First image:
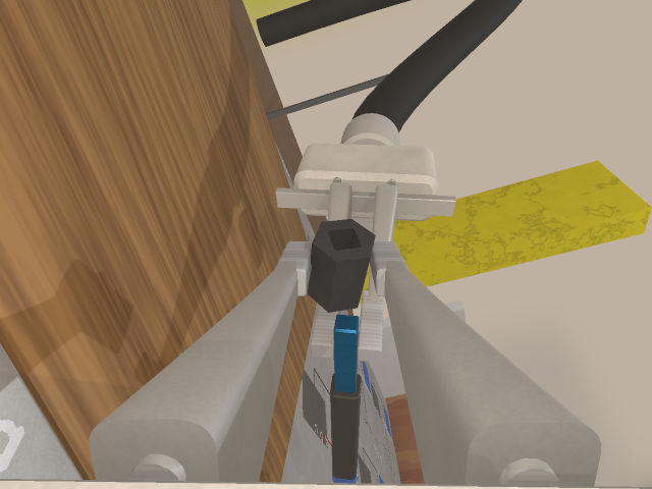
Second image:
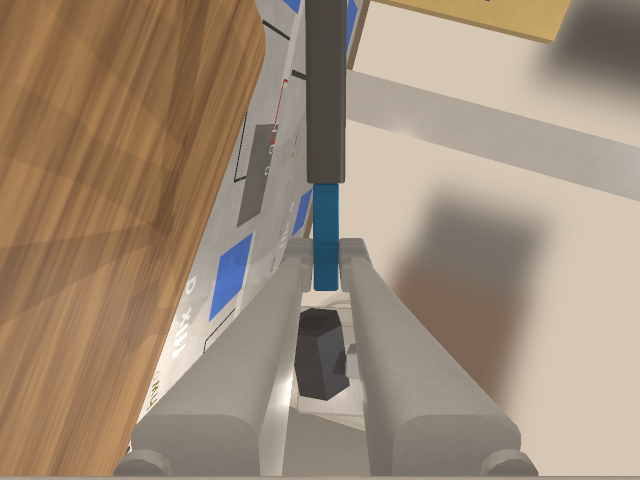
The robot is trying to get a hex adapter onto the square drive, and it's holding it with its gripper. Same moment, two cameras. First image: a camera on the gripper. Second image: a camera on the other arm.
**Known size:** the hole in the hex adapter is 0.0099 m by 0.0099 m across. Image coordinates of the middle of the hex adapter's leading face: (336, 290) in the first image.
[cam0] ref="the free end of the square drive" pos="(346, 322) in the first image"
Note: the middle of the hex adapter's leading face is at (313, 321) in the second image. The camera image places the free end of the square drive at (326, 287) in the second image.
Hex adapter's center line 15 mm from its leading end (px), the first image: (340, 264)
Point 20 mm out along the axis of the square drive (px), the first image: (347, 284)
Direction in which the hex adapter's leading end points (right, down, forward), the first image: [-0.10, 0.72, 0.69]
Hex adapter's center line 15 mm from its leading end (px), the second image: (318, 354)
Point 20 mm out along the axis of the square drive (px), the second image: (326, 335)
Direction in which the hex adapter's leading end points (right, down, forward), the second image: [-0.13, -0.94, -0.32]
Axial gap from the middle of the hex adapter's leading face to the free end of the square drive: 12.0 mm
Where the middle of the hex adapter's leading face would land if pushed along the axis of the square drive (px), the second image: (313, 292)
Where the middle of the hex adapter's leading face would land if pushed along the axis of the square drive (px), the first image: (336, 312)

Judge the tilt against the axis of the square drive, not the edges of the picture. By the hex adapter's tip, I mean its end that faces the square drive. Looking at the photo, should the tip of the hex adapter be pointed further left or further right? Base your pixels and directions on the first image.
It should be pointed further right.

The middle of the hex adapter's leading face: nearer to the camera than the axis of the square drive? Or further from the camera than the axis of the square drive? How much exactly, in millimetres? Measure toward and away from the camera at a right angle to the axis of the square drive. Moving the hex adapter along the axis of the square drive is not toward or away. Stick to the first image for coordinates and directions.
Further, 5.5 mm

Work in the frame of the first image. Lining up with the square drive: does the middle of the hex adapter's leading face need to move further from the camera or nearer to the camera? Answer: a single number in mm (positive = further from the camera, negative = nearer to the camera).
-5.5

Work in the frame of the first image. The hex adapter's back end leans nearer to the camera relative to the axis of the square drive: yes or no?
Yes

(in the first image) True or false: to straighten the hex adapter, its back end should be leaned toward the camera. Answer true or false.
false

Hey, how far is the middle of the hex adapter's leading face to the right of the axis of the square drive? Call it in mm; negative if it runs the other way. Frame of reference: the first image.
-4.2

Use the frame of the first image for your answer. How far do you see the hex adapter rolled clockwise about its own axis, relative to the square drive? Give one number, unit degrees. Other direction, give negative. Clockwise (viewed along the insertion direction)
-23

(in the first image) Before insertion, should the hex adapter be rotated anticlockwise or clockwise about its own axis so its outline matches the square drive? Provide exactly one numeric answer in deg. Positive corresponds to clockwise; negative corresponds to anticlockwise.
23

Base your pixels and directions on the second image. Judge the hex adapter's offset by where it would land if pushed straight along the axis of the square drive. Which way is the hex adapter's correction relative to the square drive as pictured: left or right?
Right

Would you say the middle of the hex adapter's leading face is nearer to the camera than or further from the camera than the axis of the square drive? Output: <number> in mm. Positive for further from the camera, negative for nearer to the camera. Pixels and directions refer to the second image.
-5.0

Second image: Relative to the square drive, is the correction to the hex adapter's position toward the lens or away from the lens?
Away from the lens

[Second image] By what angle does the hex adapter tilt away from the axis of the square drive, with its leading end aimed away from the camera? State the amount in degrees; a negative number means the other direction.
-7

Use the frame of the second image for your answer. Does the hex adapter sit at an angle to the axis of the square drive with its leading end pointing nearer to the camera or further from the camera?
Nearer
